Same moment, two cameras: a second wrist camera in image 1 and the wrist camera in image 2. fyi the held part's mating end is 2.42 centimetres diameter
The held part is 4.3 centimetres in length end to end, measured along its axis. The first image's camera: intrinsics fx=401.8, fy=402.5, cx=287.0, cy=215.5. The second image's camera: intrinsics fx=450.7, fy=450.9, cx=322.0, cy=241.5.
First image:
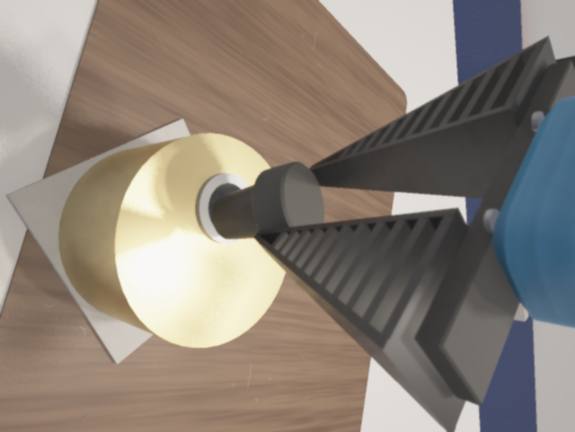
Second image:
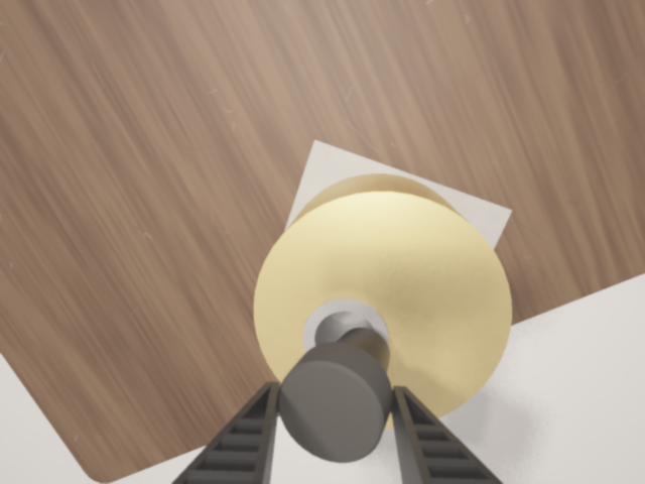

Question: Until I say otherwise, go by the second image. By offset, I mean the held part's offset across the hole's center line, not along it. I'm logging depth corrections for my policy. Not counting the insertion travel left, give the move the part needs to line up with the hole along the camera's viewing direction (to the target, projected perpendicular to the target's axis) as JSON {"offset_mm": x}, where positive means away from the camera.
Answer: {"offset_mm": -1.4}
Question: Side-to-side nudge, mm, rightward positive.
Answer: -7.5 mm
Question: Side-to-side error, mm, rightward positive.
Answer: 7.5 mm
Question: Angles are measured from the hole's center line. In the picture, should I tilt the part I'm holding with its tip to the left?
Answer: Yes
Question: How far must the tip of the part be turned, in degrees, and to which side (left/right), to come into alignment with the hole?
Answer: 14.5 degrees, left
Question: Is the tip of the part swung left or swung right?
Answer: It's swung right.
